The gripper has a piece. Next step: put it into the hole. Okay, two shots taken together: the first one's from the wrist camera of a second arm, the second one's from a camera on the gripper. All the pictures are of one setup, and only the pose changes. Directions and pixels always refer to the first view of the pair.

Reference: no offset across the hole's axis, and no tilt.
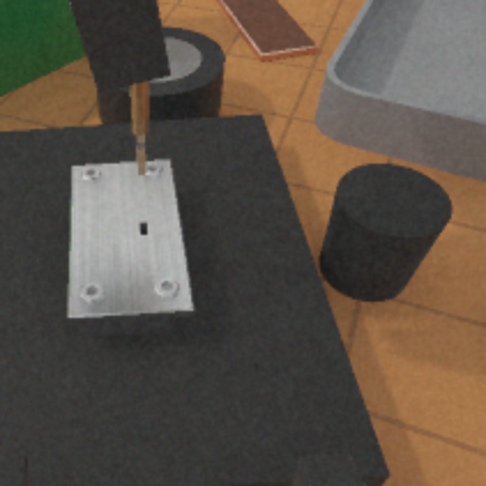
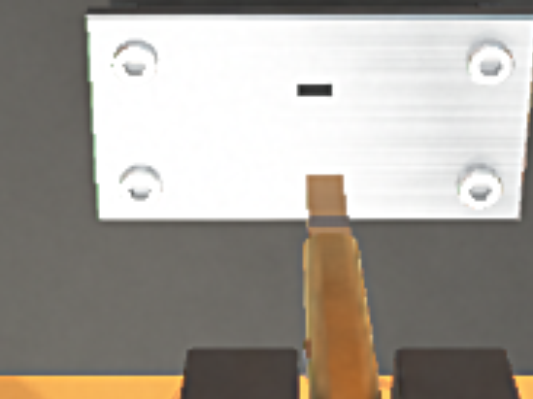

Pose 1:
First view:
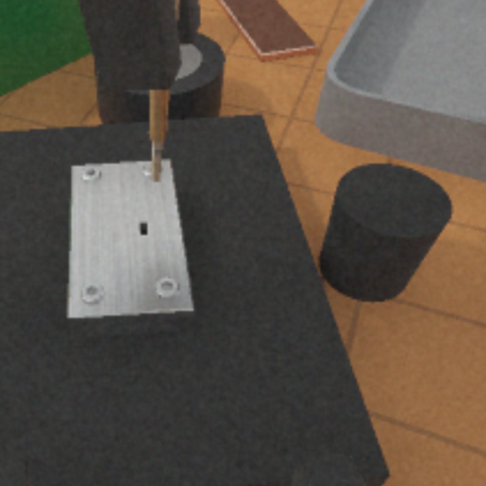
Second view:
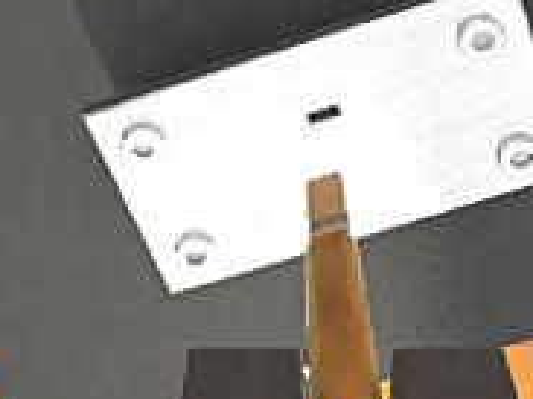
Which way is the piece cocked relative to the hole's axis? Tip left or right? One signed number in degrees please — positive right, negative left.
-2

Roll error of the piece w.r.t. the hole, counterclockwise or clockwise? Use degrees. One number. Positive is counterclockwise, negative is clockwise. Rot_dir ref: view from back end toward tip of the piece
+1
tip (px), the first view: (155, 176)

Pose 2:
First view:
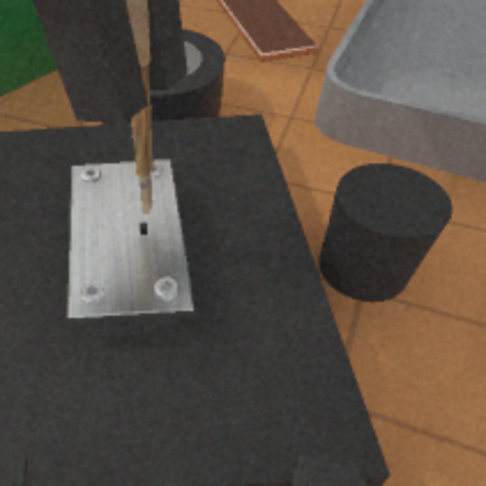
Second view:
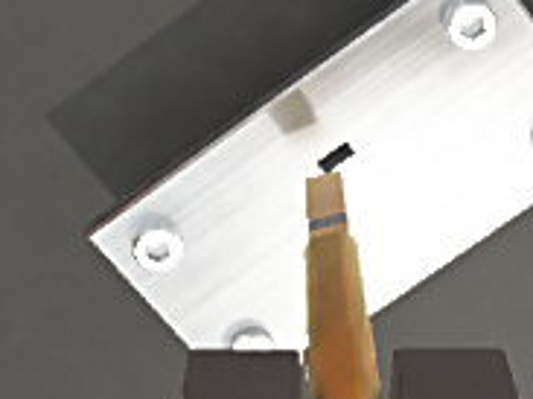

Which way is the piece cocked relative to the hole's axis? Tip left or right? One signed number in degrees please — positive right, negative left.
+2

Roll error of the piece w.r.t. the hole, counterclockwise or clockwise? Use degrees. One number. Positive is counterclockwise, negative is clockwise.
-19
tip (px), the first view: (147, 209)

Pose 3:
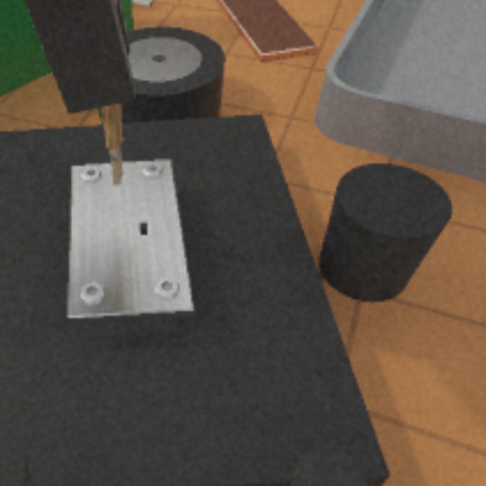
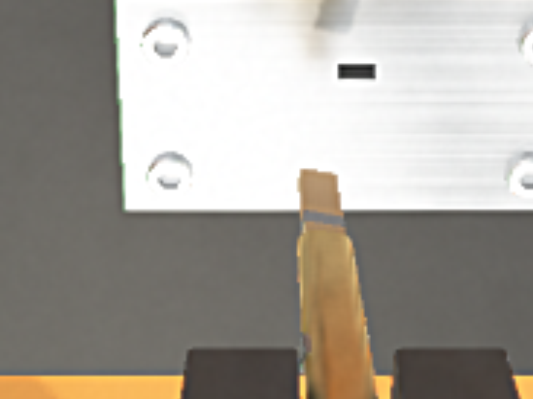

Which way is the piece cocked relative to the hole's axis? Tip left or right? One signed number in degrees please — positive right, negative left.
+1

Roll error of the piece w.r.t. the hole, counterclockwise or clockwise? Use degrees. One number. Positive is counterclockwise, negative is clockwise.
-12
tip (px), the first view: (118, 180)
